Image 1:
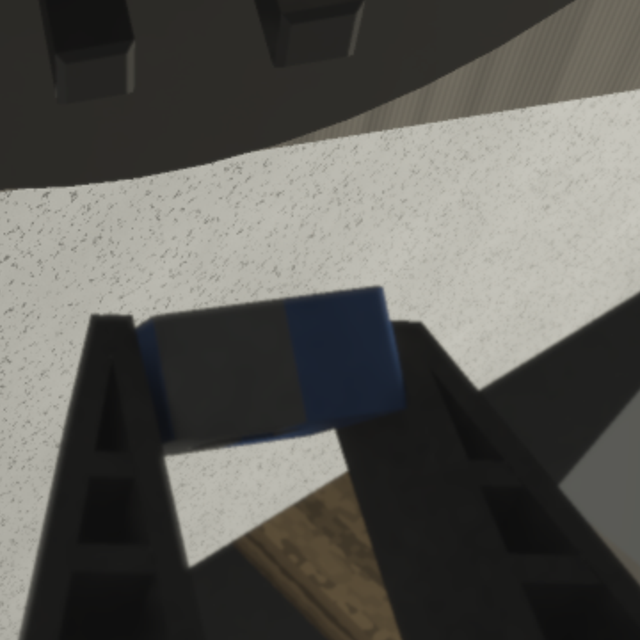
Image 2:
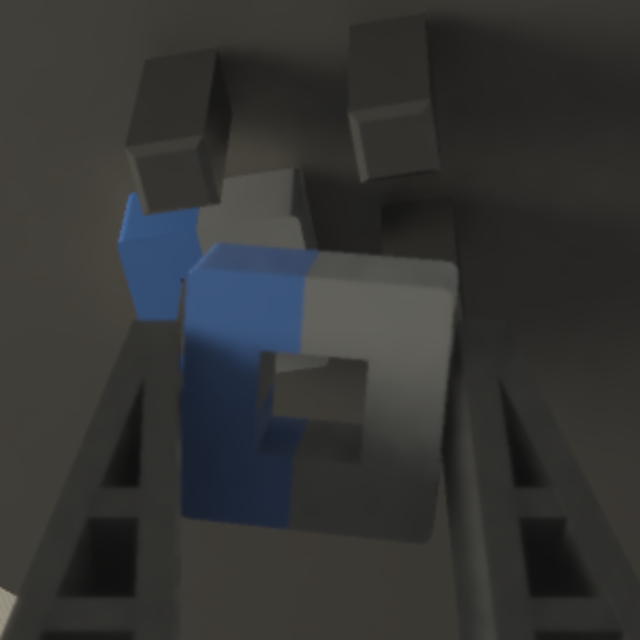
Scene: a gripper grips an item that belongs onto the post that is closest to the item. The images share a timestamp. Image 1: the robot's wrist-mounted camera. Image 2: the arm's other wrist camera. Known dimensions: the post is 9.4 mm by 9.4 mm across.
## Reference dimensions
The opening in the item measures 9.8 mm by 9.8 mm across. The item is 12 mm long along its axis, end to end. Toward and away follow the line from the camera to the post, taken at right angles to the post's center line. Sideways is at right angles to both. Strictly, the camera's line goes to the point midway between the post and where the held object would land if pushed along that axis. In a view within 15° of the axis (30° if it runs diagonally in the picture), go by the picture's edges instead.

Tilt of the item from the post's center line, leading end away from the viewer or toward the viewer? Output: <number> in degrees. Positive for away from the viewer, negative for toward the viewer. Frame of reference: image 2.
22
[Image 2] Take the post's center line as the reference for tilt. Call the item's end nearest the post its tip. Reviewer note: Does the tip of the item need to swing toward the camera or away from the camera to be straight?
The tip needs to swing 22° toward the camera.
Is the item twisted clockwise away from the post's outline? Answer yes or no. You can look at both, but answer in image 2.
Yes
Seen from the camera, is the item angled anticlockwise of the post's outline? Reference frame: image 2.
No
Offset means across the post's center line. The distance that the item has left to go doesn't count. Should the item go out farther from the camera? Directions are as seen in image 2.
No
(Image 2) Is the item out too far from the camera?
Yes
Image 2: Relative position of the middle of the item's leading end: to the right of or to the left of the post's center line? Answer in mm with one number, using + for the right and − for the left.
-7.3
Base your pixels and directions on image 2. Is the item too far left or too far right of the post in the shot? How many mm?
Left, 7.3 mm
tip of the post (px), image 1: (96, 79)
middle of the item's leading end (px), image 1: (225, 323)
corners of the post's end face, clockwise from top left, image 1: (65, 64), (127, 53), (126, 93), (66, 104)
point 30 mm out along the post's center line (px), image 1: (137, 282)
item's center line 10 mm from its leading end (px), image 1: (243, 415)
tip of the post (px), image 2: (395, 146)
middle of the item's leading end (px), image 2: (325, 372)
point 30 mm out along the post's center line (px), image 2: (399, 292)
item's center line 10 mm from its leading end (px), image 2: (313, 400)
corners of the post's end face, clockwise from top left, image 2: (358, 122), (422, 112), (431, 169), (368, 178)
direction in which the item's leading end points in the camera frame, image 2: [0.16, -0.28, 0.95]
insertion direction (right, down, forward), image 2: [0.07, -0.61, 0.79]
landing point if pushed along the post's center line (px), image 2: (331, 175)
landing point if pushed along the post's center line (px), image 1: (162, 53)
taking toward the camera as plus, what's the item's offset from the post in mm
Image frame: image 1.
+1.3 mm
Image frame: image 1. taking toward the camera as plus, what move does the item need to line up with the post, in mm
-1.3 mm
